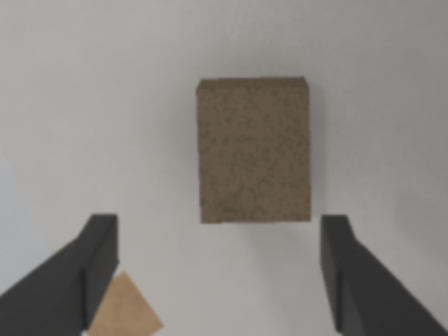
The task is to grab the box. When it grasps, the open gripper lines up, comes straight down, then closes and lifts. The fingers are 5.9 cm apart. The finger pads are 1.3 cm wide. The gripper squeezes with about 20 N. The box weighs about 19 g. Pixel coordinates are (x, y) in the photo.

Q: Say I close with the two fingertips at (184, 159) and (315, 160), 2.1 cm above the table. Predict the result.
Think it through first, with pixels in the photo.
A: Way in: clear.
The fingers overlap it by 0.4 cm from their tips.
Width at the pads: 4.9 cm
Once gripped, the pads press on it head-on.
Weight: about 19 g
Center of mass: (254, 147), 0.3 cm horizontally from the middle of where it's gripped
The pads can hold that.
Answer: It's held firmly, and lifts cleanly.
